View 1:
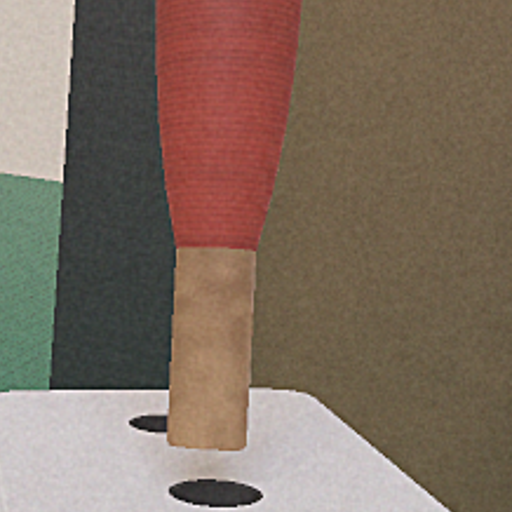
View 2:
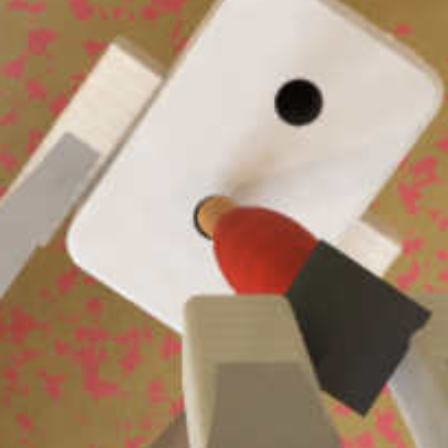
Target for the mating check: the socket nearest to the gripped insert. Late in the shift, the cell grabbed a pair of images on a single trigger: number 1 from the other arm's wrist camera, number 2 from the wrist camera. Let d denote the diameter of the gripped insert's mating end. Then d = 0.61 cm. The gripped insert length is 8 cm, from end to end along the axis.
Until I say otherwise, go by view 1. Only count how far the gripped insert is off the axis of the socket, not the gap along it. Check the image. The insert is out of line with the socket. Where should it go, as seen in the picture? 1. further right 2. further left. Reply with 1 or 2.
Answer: 1
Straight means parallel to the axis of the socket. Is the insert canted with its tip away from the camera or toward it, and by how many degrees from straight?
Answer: Tip toward the camera, 11°
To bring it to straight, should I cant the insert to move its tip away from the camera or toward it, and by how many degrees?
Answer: Tip away from the camera, 11°
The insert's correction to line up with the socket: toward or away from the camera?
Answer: Toward
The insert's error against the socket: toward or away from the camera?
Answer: Away
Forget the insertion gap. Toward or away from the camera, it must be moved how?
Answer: Toward the camera
